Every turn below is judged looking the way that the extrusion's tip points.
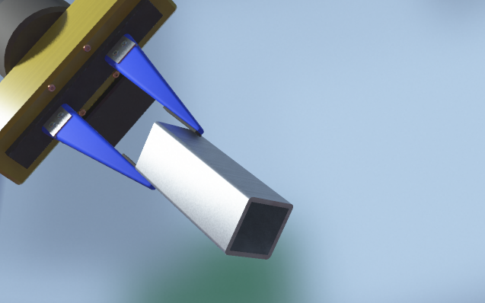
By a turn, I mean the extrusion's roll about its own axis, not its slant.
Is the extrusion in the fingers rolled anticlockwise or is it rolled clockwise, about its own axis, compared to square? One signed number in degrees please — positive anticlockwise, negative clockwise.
-22.3
